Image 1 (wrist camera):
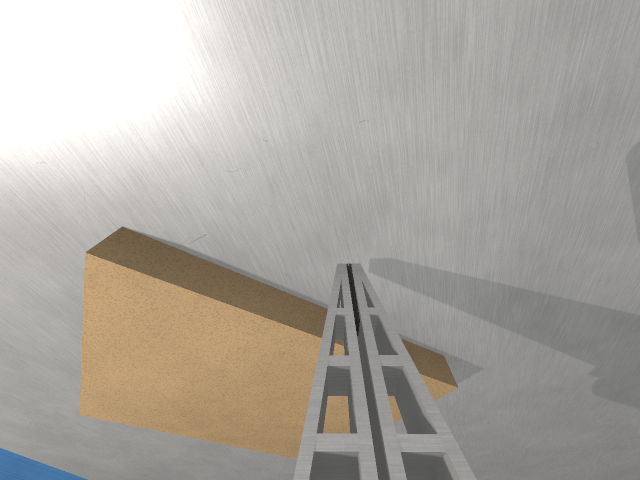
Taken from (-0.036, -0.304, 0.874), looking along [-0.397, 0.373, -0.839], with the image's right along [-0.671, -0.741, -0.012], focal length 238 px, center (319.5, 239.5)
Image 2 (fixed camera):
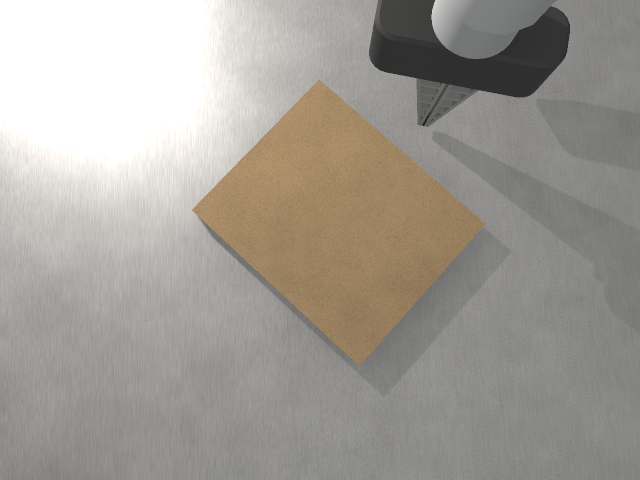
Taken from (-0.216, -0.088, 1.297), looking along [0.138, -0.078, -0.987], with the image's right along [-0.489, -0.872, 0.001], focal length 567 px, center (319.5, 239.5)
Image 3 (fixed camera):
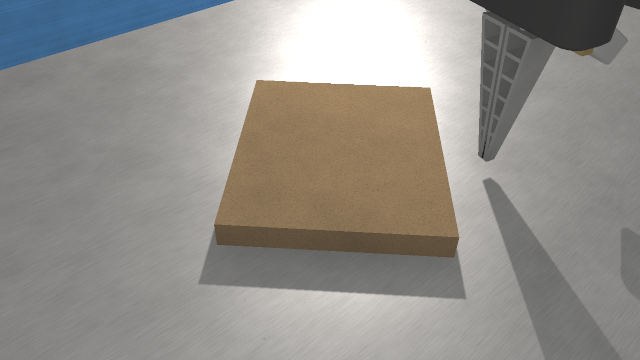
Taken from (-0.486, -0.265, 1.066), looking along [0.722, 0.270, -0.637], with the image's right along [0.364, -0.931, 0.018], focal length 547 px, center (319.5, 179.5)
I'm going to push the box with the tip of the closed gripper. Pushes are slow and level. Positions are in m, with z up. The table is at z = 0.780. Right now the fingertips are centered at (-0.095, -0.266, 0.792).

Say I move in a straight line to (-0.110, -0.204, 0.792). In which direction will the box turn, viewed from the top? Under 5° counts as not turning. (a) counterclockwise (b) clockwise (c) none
c

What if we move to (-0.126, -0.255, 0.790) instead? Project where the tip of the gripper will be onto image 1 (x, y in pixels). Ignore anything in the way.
(368, 313)

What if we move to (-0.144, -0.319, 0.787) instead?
(502, 264)

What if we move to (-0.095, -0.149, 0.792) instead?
(201, 365)

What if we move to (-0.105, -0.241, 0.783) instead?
(319, 294)
